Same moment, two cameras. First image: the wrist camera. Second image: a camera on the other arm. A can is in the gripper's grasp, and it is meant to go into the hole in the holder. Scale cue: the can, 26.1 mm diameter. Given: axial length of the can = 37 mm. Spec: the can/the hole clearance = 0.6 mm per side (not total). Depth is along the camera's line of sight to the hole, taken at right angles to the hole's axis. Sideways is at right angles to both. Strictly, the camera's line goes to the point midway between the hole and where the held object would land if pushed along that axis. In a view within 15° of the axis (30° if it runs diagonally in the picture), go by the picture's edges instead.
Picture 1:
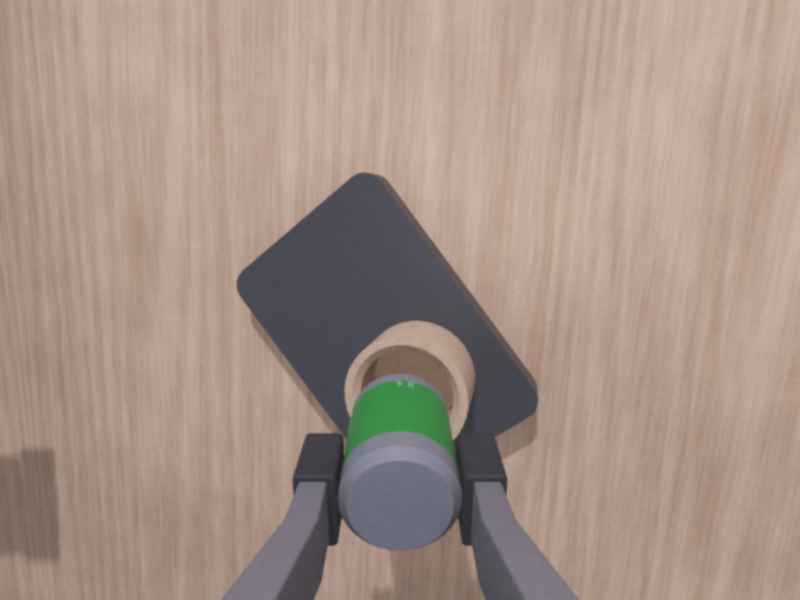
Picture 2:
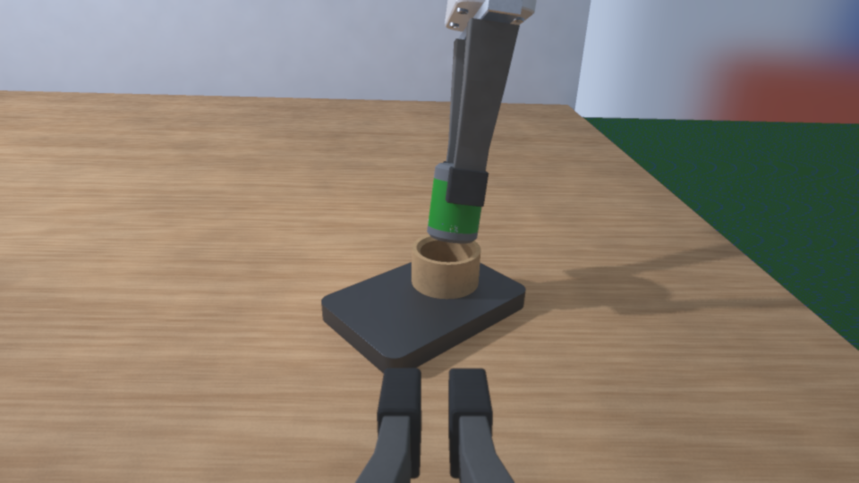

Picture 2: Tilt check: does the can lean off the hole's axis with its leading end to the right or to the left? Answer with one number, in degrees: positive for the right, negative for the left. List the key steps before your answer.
Leading end at (451, 238)
10 mm back along its center line: (454, 219)
If it were straight, that would be at (452, 220)
The difference has a component of 1.8 px to the right
At about 1.97 px/mm, that's 1.8 / 1.97 = 0.9 mm
Its back end leans asin(0.9 / 10) = 5° that way, so its leading end points to the left
So: -5
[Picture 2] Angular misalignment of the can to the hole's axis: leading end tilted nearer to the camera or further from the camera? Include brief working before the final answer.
If it were straight, the can would be seen about 64° from end-on
It's seen about 78° from end-on
Its back end leans 78 - 64 = 14° further from the camera, so its leading end points nearer to the camera
So: nearer
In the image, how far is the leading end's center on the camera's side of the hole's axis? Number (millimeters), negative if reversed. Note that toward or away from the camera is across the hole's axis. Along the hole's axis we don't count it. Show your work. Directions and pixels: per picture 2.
Picture 2: leading end at (451, 238), hole at (446, 247)
Picture 1: leading end at (399, 414), hole at (404, 398)
Let g be the gap along the axis, d the offset away from picture 2's camera, and s the offset to the right in picture 2
s ≈ 2.4 mm
In picture 2 it looks 5.0 mm out along the axis: 0.89 g + 0.46 d = 5.0
In picture 1 it looks 1.2 mm across the axis (right is positive): 0.92 d + 0.4 s = 1.2
Solving: g = 5.5 mm, d = 0.3 mm
So: -0.3
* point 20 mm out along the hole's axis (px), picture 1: (386, 427)
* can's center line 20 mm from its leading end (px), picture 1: (399, 457)
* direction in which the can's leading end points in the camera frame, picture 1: [0.00, -0.30, 0.95]
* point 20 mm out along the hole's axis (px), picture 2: (447, 212)
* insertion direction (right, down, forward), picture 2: [-0.03, 0.90, 0.44]
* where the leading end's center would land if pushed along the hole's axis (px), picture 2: (451, 247)
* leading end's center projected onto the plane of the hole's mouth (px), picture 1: (404, 406)
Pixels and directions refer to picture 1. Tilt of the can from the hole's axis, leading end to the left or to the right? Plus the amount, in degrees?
15° left
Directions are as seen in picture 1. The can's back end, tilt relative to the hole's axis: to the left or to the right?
right
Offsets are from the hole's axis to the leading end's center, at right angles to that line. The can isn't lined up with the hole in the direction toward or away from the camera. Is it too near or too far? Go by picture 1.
Too far
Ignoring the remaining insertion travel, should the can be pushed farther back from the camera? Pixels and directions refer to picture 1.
No.
